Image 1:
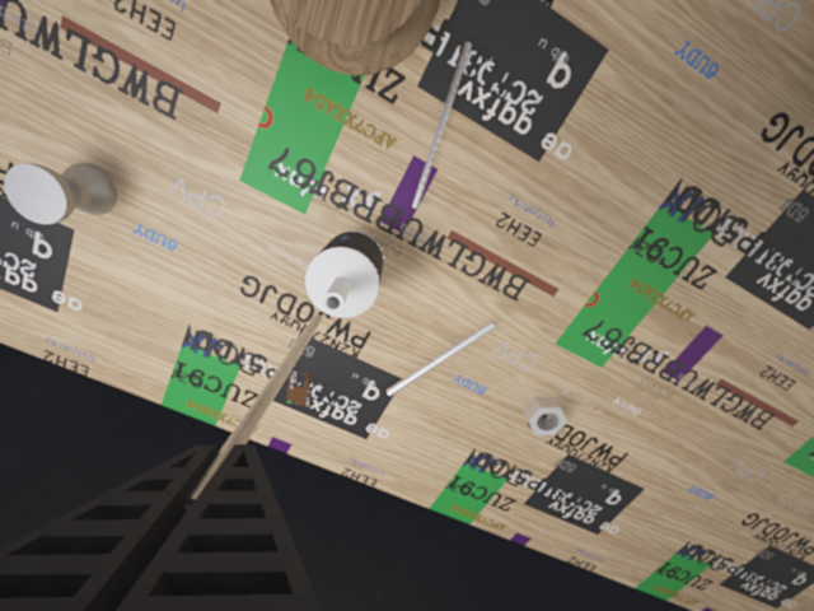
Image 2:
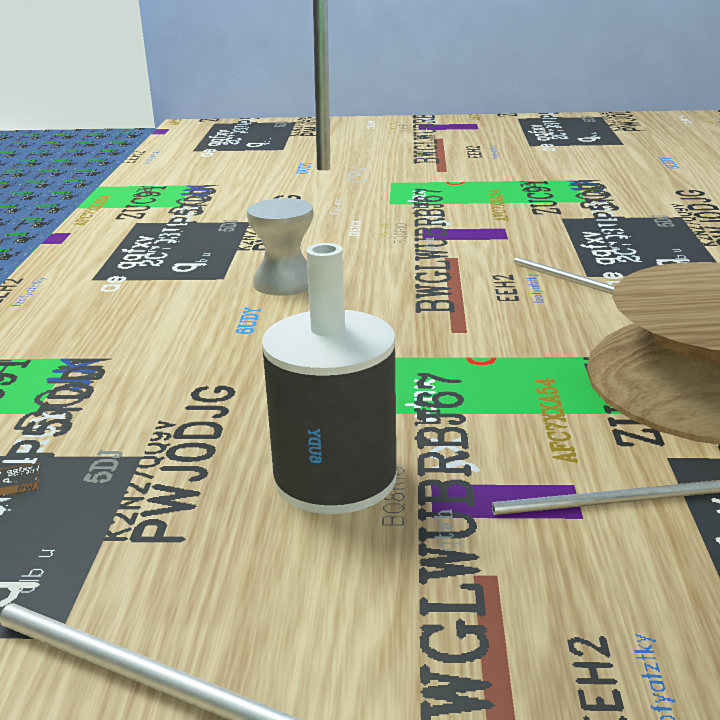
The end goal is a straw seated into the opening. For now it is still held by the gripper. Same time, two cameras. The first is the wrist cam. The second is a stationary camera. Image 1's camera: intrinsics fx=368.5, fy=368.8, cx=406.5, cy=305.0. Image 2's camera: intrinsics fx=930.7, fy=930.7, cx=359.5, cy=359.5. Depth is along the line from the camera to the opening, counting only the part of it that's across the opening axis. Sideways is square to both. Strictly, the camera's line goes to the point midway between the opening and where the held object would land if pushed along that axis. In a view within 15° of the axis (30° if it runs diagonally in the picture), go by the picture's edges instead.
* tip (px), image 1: (317, 318)
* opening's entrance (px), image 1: (333, 302)
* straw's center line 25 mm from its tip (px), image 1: (303, 339)
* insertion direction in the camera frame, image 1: [-0.01, -0.37, 0.93]
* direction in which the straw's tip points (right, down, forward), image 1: [0.01, -0.34, 0.94]
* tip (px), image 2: (323, 168)
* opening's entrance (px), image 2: (324, 249)
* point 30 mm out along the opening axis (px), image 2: (320, 165)
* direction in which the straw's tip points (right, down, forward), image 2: [0.00, 0.90, 0.43]
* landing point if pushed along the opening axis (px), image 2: (327, 245)
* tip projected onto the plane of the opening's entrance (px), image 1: (327, 299)
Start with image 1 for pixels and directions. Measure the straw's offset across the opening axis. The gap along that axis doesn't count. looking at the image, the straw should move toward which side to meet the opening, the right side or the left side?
the right side
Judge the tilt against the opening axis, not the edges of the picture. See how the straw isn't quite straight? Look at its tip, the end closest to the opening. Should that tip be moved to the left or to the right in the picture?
Left
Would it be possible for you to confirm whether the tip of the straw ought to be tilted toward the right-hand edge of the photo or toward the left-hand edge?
It ought to be tilted toward the left-hand edge.
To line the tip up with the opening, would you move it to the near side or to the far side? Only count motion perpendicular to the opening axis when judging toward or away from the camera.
far side
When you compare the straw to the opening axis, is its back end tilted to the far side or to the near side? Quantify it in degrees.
near side, 1°
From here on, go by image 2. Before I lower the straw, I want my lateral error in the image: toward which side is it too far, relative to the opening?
The right.
